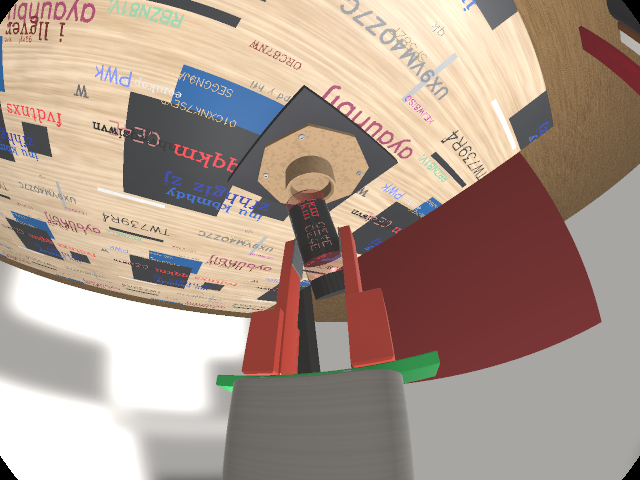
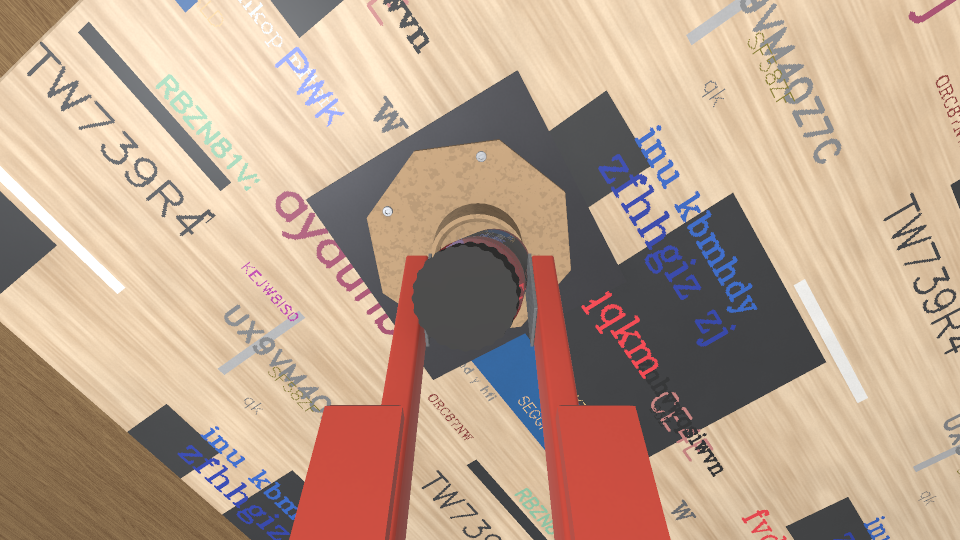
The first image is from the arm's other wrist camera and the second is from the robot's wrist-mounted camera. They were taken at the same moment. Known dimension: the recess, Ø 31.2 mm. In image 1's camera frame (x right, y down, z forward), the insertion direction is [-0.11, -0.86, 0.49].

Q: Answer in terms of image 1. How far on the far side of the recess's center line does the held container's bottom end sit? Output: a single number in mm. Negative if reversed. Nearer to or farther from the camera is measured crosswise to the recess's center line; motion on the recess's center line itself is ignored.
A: 1.9

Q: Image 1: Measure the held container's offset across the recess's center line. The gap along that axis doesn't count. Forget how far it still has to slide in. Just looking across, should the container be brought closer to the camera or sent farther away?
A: closer

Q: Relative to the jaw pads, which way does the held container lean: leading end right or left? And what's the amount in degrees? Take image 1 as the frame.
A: left, 7°

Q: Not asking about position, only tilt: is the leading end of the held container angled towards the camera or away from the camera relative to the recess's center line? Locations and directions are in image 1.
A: towards

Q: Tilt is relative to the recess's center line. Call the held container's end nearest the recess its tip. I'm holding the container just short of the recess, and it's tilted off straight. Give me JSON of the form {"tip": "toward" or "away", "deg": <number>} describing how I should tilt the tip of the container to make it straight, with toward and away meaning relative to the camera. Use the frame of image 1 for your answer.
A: {"tip": "away", "deg": 11}

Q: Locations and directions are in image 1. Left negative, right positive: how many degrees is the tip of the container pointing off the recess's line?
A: -11°

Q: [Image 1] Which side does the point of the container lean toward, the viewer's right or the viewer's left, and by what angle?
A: The viewer's left, 11°
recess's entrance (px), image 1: (311, 190)
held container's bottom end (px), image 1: (303, 198)
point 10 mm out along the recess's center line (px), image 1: (312, 201)
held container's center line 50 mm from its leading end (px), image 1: (324, 261)
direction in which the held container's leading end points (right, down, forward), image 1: [-0.30, -0.90, 0.31]
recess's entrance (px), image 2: (477, 260)
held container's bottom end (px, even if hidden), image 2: (494, 265)
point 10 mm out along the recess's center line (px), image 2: (477, 269)
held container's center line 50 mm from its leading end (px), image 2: (476, 284)
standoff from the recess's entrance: 5.3 mm
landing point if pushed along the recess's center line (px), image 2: (493, 260)
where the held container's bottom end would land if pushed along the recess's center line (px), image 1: (303, 193)
